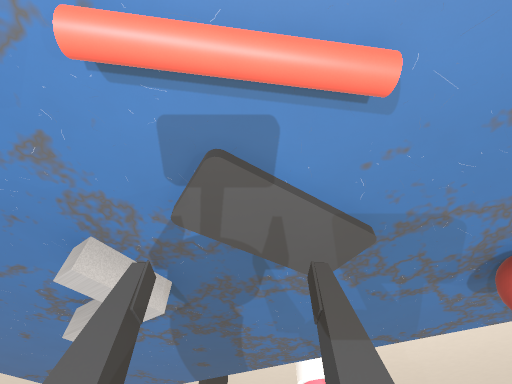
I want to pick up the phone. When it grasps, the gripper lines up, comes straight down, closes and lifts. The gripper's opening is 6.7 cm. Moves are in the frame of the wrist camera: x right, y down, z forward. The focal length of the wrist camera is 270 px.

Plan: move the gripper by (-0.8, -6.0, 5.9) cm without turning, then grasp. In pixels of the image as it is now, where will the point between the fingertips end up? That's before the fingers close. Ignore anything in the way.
(226, 150)

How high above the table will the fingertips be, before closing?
0.7 cm

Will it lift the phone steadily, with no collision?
No.

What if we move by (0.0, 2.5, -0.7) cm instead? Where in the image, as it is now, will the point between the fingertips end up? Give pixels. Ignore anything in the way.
(229, 336)

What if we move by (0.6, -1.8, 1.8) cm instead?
(245, 221)

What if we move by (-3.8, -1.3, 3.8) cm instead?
(171, 226)
